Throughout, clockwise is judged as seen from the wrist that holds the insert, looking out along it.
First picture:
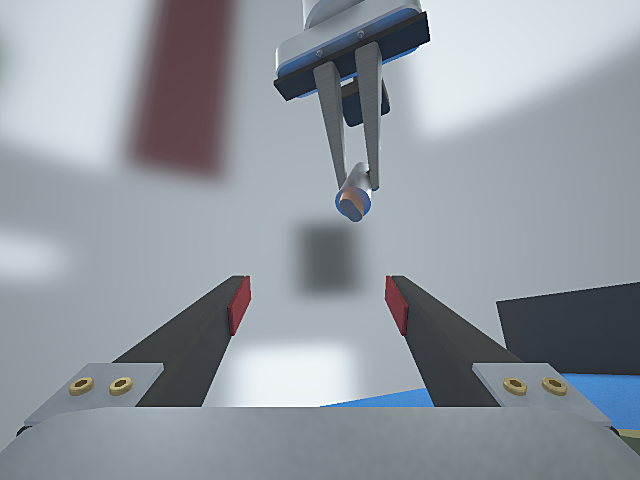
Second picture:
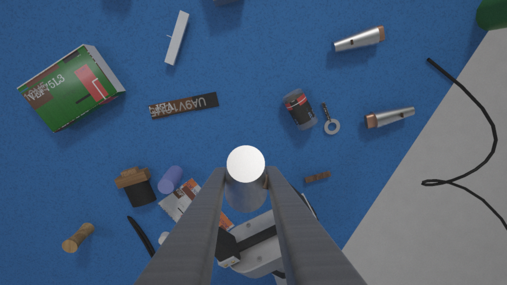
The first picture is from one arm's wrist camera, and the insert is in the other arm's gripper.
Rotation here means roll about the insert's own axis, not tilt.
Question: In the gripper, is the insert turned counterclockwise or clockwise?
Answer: Clockwise
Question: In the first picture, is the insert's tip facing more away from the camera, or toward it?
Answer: Toward
